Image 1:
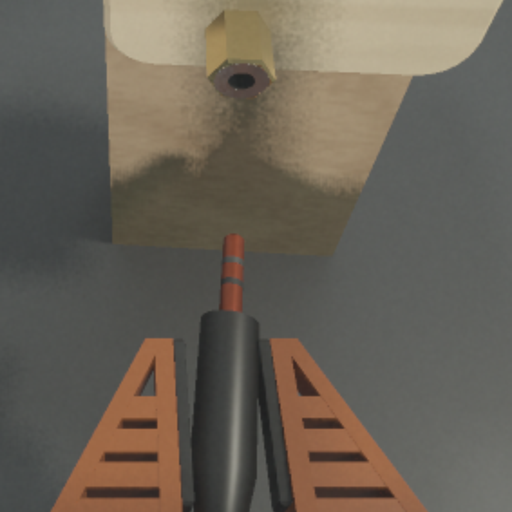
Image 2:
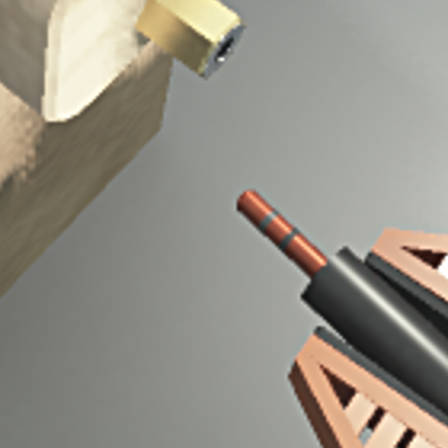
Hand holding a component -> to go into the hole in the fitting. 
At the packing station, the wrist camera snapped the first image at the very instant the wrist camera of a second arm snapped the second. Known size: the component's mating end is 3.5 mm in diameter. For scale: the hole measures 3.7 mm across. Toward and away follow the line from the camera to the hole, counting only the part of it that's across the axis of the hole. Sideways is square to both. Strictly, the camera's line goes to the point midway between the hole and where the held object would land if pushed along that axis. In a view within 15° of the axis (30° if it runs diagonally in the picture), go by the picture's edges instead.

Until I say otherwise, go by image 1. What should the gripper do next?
Swing the component's rear end 5° right, pivoting on its tip. Move the component 2.5 mm right and 32.8 mm towards the camera. Then push it straight in.
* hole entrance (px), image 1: (241, 81)
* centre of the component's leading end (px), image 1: (234, 237)
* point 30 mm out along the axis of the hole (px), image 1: (257, 294)
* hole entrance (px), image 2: (223, 49)
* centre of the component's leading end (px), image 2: (242, 197)
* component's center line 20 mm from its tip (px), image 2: (361, 307)
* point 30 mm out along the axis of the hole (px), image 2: (444, 211)
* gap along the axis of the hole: 6.4 mm
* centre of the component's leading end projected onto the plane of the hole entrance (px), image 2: (204, 166)
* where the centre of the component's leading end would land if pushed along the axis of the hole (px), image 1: (232, 202)
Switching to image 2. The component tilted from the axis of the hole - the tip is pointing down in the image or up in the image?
up
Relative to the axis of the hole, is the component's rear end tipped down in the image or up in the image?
down
